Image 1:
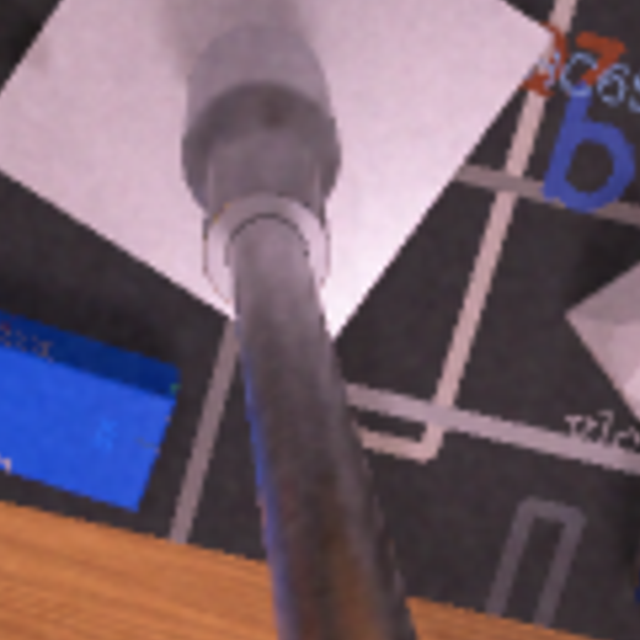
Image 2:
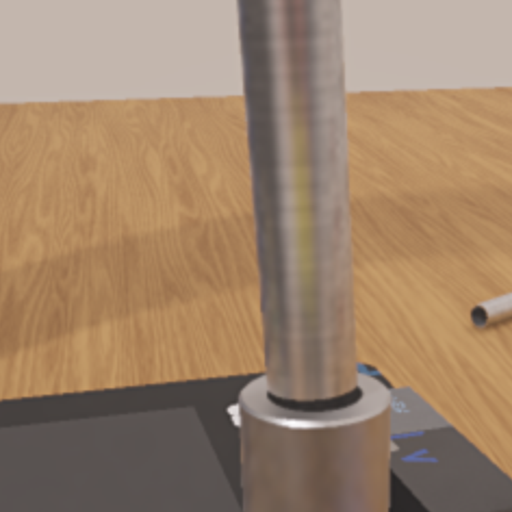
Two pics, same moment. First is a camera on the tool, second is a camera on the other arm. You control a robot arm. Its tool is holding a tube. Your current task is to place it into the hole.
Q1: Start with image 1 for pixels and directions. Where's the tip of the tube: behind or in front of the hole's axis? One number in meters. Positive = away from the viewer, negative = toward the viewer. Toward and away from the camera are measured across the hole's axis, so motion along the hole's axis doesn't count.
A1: -0.0003

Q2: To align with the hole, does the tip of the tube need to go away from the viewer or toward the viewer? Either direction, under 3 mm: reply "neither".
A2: neither

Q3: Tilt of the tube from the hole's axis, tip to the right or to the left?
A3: Left

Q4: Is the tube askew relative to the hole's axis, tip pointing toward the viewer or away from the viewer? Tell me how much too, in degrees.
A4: Away, 2°

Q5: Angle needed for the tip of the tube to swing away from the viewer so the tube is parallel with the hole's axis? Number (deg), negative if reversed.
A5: -2
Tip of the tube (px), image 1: (267, 255)
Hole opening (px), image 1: (267, 254)
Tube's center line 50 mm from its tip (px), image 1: (295, 392)
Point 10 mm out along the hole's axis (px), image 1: (268, 279)
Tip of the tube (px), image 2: (312, 383)
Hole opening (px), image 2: (314, 393)
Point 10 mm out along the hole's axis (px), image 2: (313, 308)
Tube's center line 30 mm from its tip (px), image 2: (295, 105)
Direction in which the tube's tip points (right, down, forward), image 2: [0.05, 0.90, 0.43]
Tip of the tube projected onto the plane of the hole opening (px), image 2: (312, 393)
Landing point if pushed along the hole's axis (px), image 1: (267, 252)
